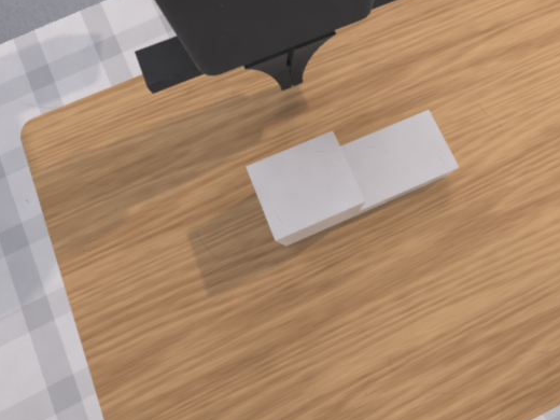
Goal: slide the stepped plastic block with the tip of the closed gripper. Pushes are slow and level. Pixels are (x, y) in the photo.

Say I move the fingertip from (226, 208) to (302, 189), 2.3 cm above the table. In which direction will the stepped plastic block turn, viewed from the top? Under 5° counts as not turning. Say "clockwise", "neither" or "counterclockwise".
neither
